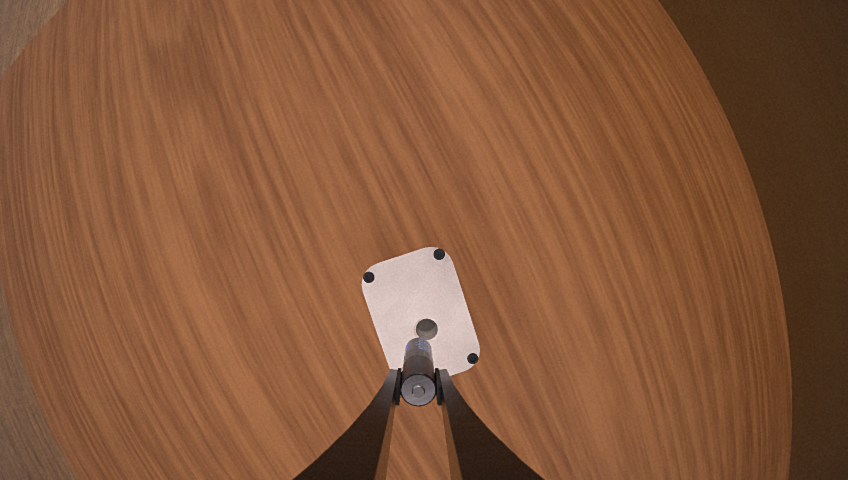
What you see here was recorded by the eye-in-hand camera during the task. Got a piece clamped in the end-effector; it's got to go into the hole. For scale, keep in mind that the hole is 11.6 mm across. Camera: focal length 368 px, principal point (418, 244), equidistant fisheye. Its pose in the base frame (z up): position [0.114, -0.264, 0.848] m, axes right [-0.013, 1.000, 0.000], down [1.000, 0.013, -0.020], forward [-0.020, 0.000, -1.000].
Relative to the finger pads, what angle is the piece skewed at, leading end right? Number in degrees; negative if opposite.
0

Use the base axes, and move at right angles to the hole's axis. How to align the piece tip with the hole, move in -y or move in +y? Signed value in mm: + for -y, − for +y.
-4.4

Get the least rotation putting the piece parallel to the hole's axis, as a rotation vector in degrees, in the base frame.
[0, 0, 0]

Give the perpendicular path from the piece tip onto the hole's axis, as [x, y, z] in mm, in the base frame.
[1.3, 4.4, 0.0]

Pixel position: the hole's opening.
(426, 329)

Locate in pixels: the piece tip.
(418, 350)

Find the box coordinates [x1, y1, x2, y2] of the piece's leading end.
[405, 337, 430, 362]

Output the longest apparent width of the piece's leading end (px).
25 px

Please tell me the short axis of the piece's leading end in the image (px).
24 px

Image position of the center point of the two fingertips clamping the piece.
(418, 376)

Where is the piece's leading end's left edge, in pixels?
(405, 350)

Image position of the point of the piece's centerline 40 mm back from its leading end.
(418, 385)

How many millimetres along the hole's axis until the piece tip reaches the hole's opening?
Unclear when looking along the axis: probably 42 to 62 mm. A look from the side would settle it.

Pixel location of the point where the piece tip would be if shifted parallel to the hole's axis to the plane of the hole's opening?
(418, 327)

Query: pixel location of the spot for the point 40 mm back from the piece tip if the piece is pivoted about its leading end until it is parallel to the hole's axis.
(418, 385)
